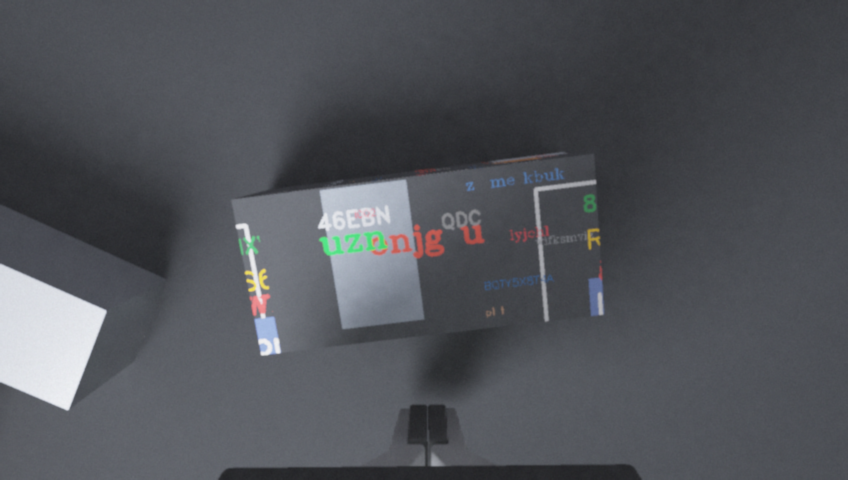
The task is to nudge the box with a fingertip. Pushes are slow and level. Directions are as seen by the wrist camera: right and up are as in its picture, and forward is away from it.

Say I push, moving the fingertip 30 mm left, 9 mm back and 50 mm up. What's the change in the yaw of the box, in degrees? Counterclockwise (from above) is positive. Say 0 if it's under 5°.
-27

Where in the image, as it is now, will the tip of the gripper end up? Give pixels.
(327, 265)

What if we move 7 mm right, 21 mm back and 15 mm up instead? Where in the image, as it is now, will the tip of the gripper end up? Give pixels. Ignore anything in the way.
(453, 397)

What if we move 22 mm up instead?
(427, 351)

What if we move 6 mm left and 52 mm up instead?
(409, 260)

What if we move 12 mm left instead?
(390, 422)

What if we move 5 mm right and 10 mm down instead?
(443, 453)
